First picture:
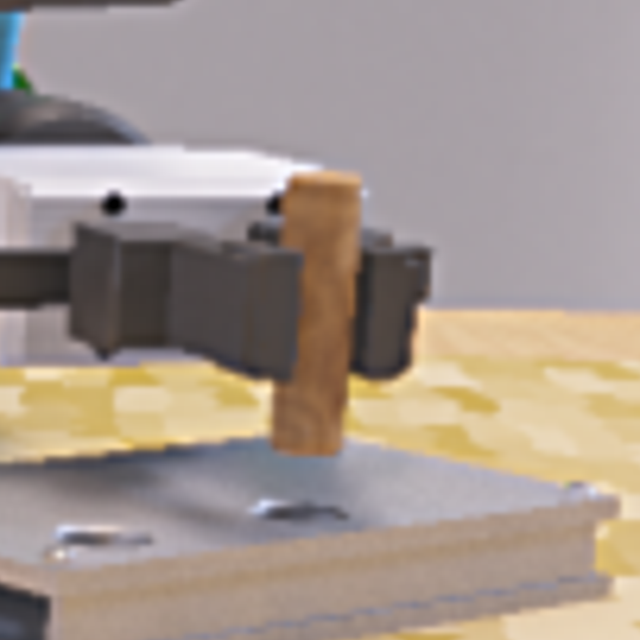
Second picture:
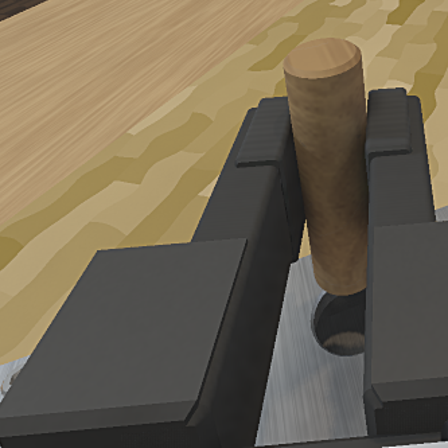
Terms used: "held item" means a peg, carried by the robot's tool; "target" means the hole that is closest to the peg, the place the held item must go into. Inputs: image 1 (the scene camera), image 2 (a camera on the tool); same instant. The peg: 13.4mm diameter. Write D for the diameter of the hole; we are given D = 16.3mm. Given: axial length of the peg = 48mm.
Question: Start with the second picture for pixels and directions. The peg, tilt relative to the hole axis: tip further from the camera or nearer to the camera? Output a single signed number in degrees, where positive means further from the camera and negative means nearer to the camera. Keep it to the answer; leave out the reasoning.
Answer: -0.3
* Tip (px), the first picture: x=305, y=450
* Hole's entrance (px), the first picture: x=299, y=512
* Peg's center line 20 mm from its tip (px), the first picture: x=312, y=337
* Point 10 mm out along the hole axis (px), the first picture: x=302, y=457
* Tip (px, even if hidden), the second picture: x=347, y=267
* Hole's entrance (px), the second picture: x=352, y=311
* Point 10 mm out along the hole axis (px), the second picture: x=348, y=275
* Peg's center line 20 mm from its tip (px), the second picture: x=338, y=187
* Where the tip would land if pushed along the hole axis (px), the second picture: x=352, y=307
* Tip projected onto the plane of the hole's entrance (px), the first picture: x=301, y=513
